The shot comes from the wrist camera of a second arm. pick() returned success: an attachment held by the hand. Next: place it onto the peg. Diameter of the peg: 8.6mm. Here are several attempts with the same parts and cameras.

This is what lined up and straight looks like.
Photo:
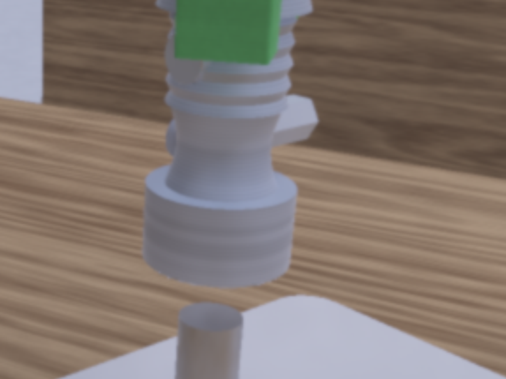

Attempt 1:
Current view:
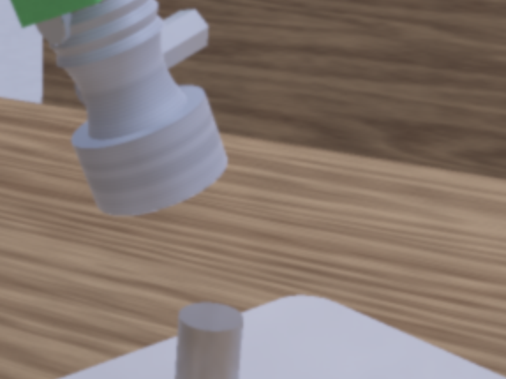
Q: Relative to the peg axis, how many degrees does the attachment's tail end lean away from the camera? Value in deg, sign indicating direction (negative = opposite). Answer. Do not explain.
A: -4
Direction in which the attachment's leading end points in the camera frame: [0.36, 0.86, 0.35]
